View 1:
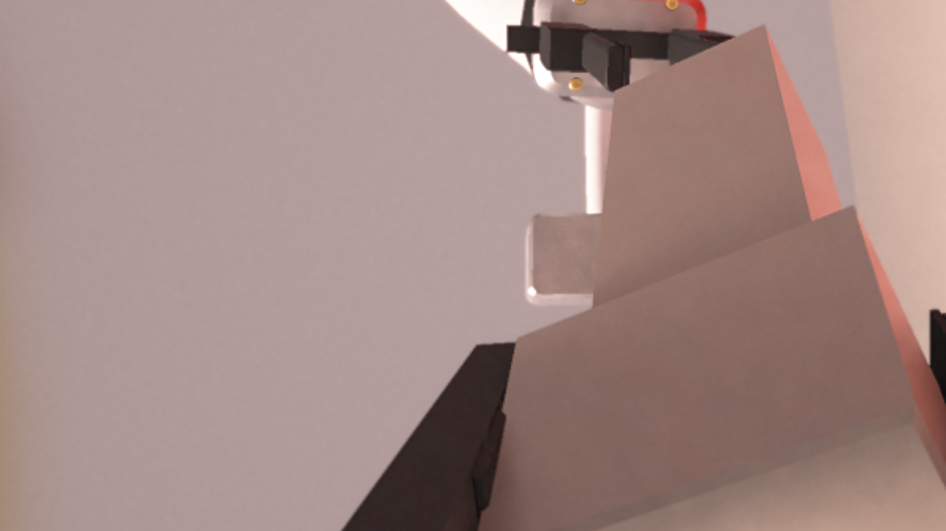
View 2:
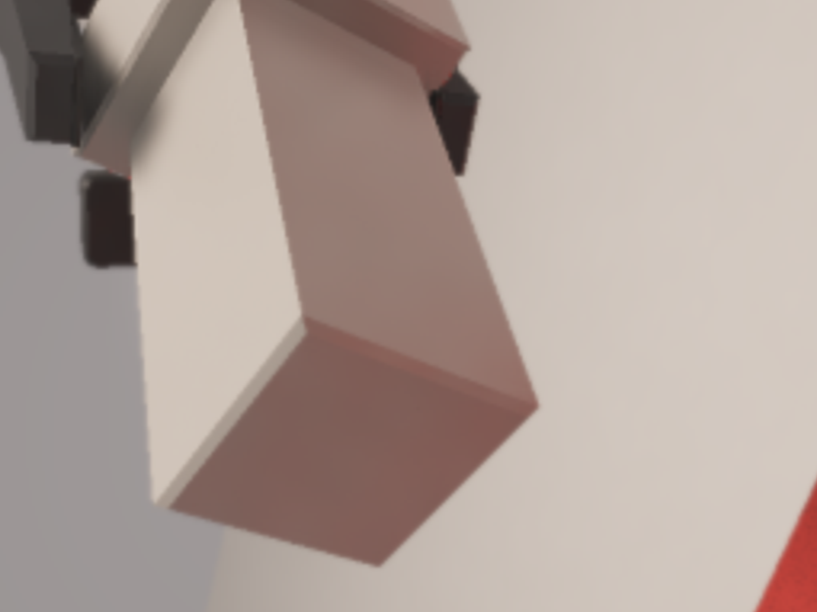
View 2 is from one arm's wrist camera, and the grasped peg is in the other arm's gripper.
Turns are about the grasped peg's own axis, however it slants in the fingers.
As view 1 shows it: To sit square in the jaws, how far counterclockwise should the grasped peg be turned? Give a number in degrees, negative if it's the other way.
-22

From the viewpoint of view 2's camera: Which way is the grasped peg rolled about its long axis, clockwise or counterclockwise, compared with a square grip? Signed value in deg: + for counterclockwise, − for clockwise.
-22

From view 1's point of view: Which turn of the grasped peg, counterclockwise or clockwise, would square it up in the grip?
Clockwise

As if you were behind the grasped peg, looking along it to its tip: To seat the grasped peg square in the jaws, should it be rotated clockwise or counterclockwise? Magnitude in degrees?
Clockwise, 22°

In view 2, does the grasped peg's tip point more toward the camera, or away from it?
Toward
